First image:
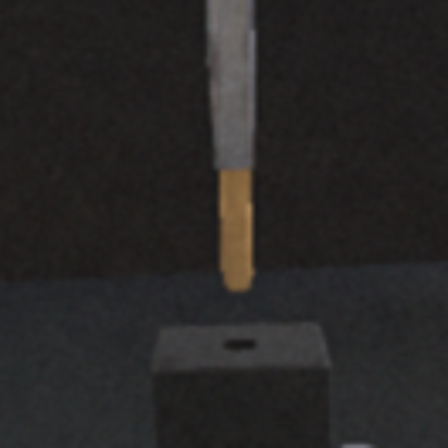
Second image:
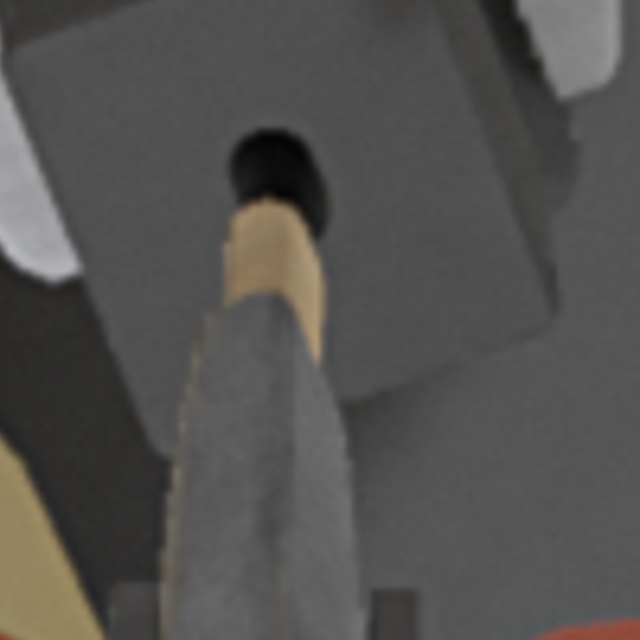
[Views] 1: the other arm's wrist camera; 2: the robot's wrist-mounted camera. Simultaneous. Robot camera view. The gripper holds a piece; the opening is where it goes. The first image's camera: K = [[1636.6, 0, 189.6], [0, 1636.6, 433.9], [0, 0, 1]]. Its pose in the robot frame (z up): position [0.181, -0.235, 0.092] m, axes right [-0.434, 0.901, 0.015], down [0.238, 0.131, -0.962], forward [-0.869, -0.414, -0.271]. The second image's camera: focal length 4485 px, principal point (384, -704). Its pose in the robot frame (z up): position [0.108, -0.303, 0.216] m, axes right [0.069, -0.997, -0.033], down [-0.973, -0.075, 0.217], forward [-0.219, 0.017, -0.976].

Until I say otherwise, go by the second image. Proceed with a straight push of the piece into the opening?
Yes. It's lined up and straight, so push it straight in.
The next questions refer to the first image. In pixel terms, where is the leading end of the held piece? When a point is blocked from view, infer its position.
(238, 287)
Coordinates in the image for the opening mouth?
(239, 344)
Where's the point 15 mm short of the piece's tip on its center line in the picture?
(233, 130)
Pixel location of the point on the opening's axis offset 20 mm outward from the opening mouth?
(233, 138)
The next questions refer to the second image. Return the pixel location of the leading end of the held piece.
(275, 243)
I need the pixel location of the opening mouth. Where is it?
(280, 189)
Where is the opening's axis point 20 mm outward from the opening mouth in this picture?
(272, 418)
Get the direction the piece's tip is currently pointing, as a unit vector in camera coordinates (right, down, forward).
[-0.01, -0.19, 0.98]
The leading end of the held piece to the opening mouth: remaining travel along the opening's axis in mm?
5.7 mm
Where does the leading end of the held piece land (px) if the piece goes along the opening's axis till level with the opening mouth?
(277, 183)
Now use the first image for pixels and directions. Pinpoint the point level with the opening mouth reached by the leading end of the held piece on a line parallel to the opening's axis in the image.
(239, 345)
